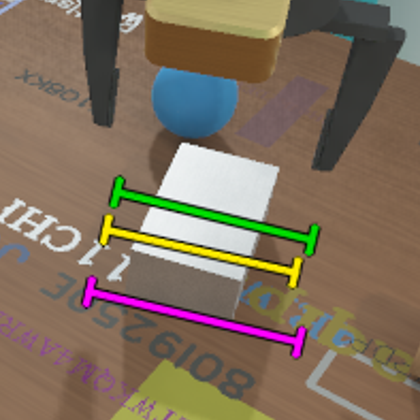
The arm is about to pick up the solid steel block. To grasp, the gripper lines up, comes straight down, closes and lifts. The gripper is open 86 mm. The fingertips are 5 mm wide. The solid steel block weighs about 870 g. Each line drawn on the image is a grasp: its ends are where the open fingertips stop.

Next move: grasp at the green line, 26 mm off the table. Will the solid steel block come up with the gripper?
Yes
